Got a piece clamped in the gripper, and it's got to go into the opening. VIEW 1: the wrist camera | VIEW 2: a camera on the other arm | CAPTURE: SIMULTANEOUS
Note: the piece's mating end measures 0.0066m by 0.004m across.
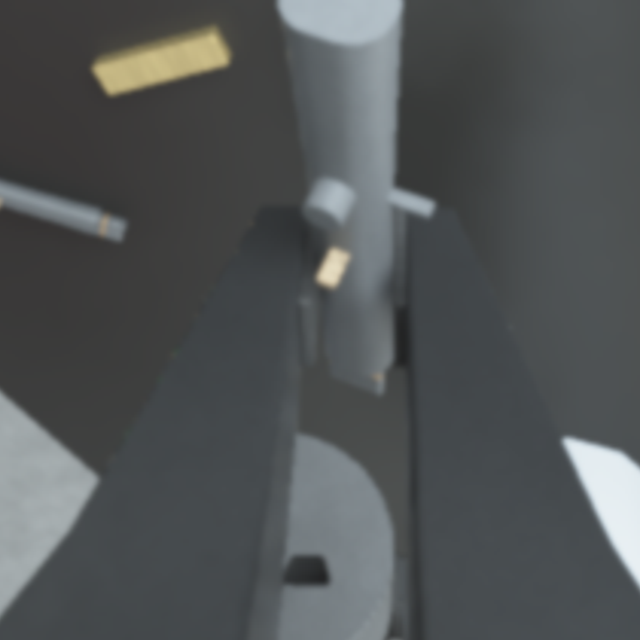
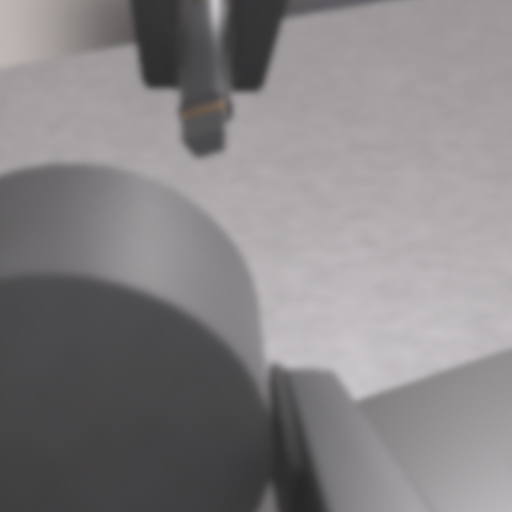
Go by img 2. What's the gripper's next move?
Tilt the piece's tail end 10.5° to the far side, pivoting on its leading end. Turn it 21.4° counterclockwise, as seen from its tail end. Move the piece 8.1 mm left and 5.2 mm to the near side. Then push it straight in.
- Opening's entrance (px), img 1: (306, 570)
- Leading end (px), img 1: (361, 371)
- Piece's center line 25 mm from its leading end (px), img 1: (356, 281)
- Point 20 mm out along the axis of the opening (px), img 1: (300, 513)
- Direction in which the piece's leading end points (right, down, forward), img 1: [0.02, 0.50, 0.86]
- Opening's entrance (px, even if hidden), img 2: (138, 301)
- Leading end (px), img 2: (206, 144)
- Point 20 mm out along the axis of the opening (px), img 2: (143, 211)
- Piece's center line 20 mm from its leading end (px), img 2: (204, 68)
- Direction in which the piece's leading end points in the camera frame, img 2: [-0.05, 0.71, -0.70]
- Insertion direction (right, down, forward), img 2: [-0.06, 0.57, -0.82]
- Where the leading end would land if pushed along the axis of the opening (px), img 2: (215, 342)
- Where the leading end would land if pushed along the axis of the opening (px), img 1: (363, 540)

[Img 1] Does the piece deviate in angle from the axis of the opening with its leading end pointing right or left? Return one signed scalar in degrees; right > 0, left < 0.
+1.6

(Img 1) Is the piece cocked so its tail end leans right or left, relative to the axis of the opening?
Left

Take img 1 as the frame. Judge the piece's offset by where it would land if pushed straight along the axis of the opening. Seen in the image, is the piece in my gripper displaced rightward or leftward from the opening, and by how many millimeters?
Rightward, 8.8 mm

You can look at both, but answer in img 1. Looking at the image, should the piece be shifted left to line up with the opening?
Yes
